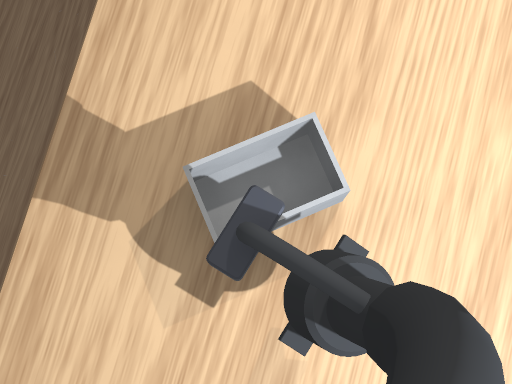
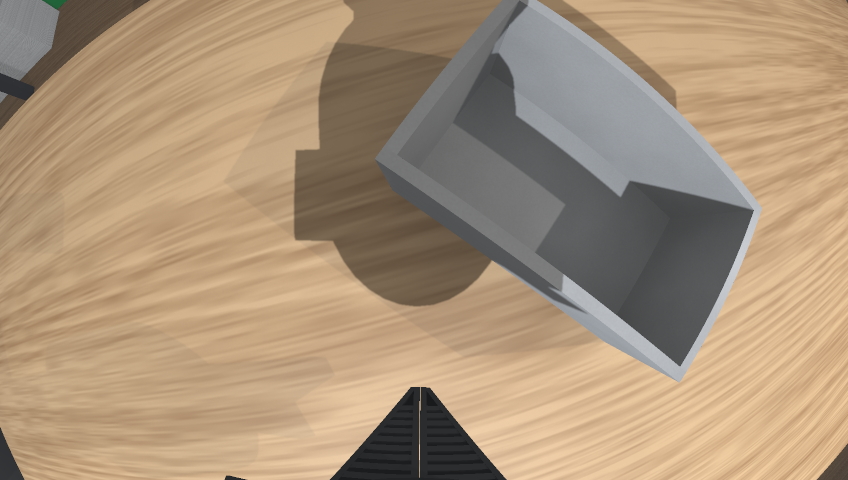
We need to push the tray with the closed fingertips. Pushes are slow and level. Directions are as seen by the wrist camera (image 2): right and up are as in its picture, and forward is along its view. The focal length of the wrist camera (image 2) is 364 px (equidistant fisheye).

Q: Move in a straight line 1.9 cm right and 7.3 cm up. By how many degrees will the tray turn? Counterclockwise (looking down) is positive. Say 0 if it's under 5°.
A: -19
